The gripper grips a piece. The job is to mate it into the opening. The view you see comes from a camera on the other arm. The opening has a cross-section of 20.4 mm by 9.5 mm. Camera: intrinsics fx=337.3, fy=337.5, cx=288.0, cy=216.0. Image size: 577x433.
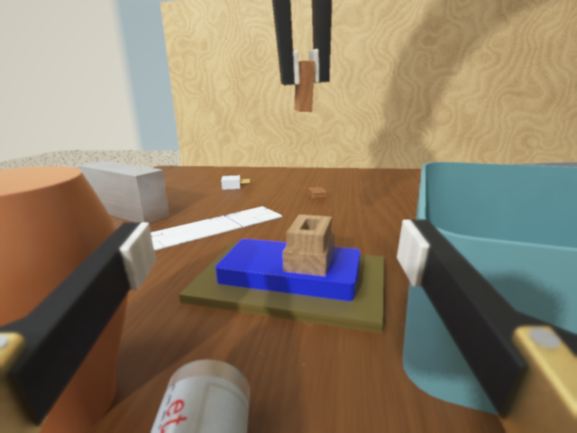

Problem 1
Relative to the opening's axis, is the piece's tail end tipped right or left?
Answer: Right

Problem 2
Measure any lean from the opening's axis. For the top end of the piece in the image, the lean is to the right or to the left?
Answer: right

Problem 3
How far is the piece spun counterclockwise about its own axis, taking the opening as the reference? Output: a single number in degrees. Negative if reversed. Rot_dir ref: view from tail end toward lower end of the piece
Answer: 23

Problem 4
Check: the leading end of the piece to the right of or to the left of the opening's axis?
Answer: Left

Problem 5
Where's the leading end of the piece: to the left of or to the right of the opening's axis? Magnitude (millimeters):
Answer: Left, 4.2 mm
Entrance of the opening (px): (310, 224)
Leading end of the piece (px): (302, 110)
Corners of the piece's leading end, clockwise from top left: (294, 109), (306, 110), (312, 112), (299, 111)
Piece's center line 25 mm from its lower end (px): (304, 63)
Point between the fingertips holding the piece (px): (304, 83)
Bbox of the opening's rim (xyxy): [299, 218, 320, 230]
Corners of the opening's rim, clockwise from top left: (306, 218), (320, 219), (314, 230), (299, 229)
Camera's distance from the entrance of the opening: 21.9 cm
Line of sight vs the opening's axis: 69°
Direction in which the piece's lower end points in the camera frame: [-0.03, 0.93, 0.35]
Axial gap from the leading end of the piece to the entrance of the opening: 70.0 mm
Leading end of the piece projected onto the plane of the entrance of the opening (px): (303, 223)
